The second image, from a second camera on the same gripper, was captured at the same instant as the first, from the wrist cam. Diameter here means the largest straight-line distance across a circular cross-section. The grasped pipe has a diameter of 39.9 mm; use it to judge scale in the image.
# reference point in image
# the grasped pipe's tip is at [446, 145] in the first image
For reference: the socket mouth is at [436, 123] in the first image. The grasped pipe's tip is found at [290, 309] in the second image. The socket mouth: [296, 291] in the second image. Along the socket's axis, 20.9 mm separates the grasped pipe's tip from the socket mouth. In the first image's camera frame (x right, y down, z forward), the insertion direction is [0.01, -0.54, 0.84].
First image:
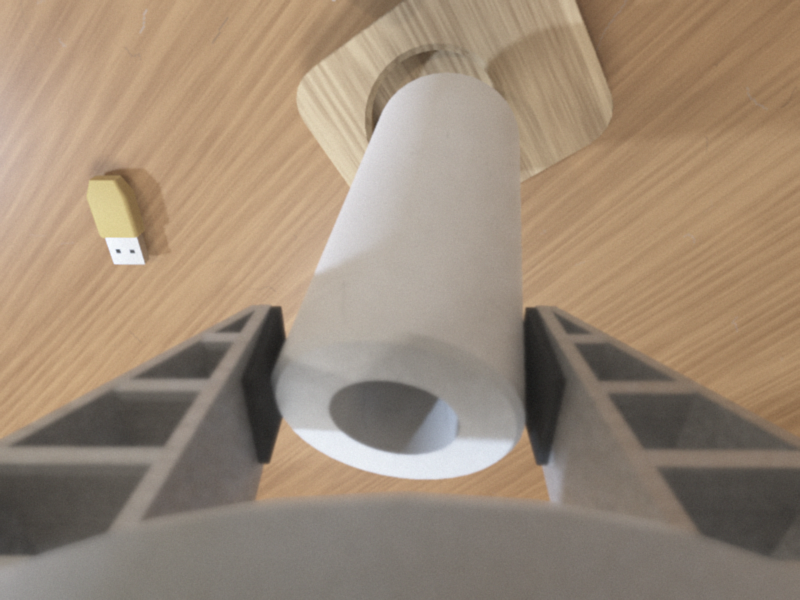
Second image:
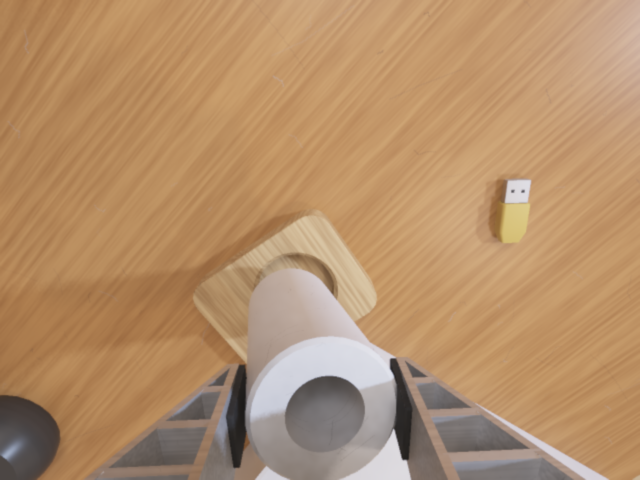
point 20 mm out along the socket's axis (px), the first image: [439, 140]
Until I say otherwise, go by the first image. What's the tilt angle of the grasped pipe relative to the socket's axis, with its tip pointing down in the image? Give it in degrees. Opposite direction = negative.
-12
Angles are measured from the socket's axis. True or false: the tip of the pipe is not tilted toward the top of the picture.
False
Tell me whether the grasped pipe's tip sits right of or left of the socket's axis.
right
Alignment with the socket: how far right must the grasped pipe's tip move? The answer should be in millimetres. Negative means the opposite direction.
-2
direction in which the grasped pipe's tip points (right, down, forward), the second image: [-0.17, -0.12, 0.98]
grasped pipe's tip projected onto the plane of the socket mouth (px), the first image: [441, 127]
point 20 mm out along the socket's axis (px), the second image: [294, 310]
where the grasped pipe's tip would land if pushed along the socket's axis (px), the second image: [292, 289]
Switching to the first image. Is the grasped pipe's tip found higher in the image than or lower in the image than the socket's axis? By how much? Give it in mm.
lower, 1 mm
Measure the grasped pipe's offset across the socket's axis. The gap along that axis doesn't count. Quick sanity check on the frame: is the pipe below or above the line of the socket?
Below
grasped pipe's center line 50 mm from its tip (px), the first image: [424, 259]
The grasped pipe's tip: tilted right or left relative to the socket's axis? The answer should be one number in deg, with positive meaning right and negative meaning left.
9
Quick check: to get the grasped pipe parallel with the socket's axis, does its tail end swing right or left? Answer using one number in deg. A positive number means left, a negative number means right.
-9
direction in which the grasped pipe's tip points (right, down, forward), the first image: [0.16, -0.69, 0.70]
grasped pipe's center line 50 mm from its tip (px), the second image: [304, 351]
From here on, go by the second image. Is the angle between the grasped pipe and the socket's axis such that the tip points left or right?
left
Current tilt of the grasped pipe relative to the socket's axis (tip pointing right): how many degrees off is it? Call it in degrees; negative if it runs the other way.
-7
